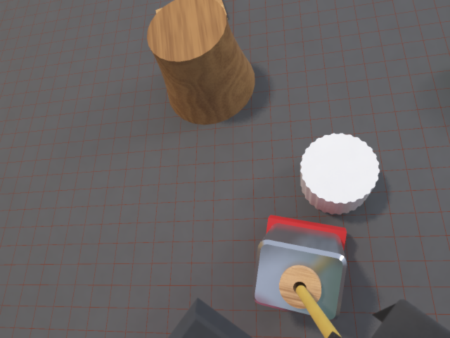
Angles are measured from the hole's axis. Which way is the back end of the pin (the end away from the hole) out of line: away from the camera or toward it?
Toward it

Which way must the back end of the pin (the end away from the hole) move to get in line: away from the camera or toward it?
Away from the camera

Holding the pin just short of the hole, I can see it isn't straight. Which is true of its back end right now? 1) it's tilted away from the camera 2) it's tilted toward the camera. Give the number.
2

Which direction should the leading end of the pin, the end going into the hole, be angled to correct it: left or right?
right

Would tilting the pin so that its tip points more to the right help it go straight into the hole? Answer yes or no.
yes
